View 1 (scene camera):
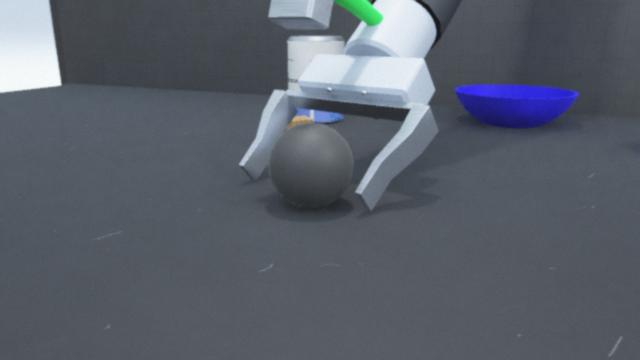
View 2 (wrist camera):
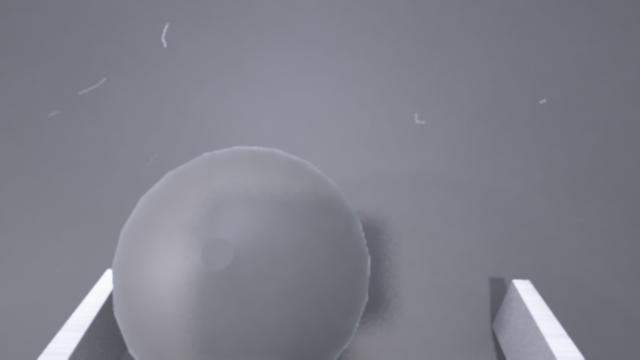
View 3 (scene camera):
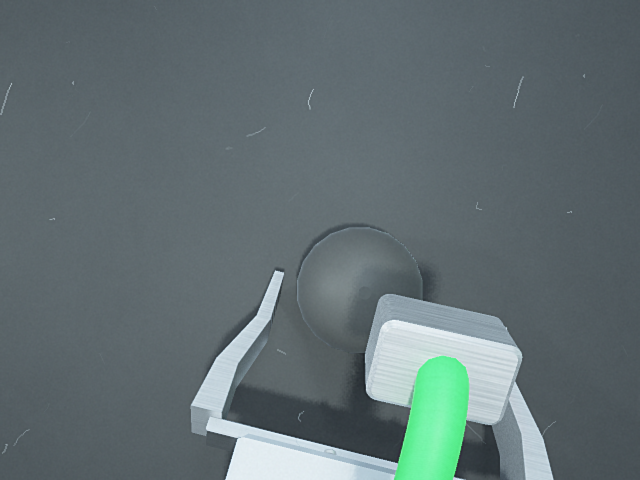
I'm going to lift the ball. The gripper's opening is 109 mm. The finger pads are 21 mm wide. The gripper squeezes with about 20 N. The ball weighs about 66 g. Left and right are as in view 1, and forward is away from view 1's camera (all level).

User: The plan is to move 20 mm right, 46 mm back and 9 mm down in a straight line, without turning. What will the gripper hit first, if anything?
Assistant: The table
